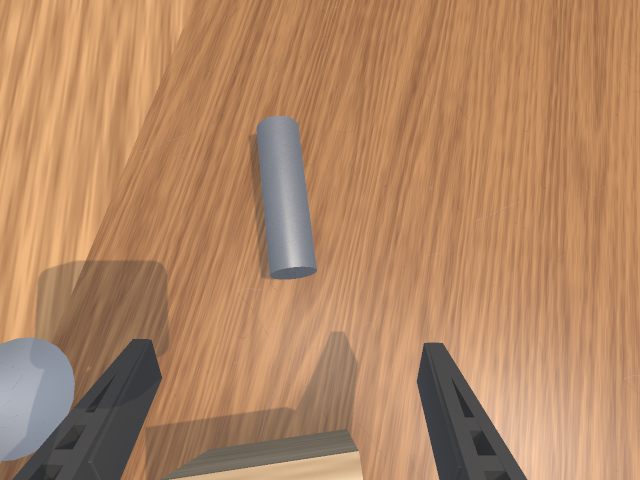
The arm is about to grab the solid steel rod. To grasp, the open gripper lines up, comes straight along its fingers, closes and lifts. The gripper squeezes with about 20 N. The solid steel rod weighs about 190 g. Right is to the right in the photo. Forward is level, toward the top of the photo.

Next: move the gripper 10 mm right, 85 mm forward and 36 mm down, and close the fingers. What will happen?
It's held firmly, and lifts cleanly.

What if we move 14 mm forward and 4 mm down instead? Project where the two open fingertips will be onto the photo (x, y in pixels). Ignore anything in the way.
(166, 315) and (414, 318)

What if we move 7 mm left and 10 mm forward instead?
(138, 326) and (394, 329)

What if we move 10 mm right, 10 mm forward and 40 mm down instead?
(221, 337) and (421, 340)

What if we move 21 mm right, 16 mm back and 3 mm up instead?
(217, 415) and (498, 419)
